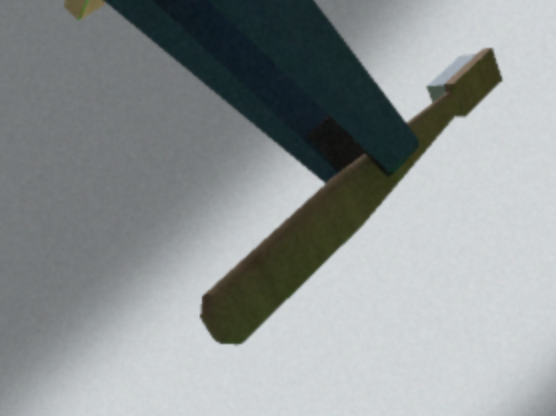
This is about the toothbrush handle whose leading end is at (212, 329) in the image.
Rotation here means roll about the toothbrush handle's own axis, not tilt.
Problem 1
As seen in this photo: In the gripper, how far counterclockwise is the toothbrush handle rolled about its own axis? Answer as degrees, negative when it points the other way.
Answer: -30

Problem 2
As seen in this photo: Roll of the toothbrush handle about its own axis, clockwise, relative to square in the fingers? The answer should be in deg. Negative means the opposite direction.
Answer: 30

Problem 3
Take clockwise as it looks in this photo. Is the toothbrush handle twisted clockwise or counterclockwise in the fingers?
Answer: clockwise

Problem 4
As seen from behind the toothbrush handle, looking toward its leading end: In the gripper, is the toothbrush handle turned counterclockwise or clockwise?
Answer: counterclockwise
